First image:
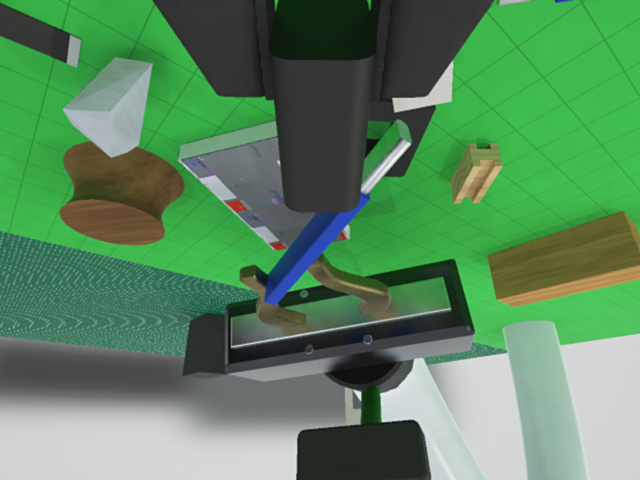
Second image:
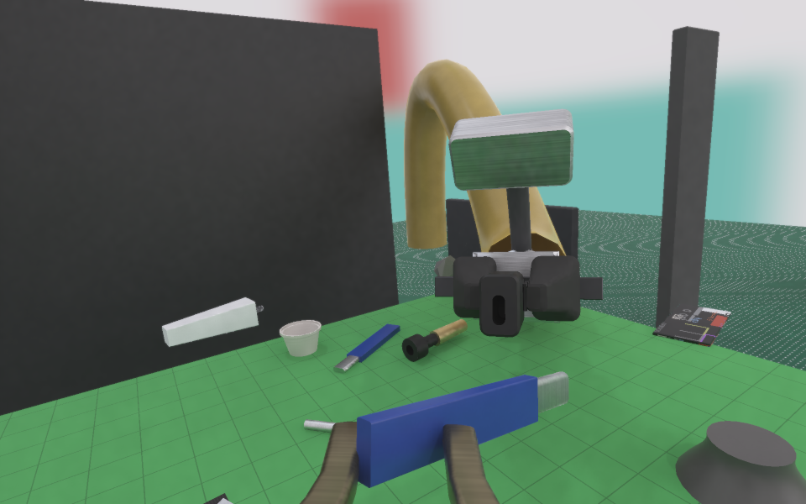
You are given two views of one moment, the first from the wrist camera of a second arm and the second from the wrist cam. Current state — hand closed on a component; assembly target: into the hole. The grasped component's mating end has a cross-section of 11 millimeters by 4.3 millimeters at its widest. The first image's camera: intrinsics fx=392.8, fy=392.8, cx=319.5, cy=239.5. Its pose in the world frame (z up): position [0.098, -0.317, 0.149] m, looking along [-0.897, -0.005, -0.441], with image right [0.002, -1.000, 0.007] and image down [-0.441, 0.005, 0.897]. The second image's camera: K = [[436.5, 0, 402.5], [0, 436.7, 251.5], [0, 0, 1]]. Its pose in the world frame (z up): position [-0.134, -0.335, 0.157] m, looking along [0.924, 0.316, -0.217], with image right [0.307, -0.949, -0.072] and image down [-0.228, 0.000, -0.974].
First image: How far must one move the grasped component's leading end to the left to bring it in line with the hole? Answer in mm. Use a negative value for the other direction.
+19.0
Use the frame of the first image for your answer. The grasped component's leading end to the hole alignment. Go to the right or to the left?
Left
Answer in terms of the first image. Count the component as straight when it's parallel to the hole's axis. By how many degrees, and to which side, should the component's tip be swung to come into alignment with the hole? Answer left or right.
29 degrees, left
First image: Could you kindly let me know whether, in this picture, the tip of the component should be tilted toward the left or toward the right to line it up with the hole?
The tip should be tilted toward the left.
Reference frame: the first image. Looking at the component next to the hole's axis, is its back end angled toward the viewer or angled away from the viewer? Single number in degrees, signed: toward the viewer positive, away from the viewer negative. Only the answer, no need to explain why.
+8
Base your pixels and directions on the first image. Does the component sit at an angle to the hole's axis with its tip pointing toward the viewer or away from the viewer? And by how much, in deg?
Away, 8°
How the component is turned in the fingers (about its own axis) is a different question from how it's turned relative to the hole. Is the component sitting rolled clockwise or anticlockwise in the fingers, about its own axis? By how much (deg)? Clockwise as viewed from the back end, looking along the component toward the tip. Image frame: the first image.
Anticlockwise, 1°
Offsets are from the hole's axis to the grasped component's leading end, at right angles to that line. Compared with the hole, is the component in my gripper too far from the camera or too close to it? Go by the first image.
It's too far from the camera.
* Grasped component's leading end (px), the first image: (404, 131)
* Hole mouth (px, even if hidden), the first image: (321, 169)
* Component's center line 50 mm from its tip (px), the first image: (315, 237)
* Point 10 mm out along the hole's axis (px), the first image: (321, 202)
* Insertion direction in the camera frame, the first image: [0.00, -0.64, -0.77]
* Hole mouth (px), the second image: (498, 310)
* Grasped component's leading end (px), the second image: (563, 387)
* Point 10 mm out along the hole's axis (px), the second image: (495, 313)
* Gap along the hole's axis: 7.7 mm
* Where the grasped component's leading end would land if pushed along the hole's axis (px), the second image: (562, 381)
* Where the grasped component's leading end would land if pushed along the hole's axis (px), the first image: (409, 105)
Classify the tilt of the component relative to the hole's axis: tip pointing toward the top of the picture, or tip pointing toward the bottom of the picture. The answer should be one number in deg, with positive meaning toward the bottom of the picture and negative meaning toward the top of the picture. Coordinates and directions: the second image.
+2
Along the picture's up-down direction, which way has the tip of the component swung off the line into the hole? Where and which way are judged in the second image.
Downward
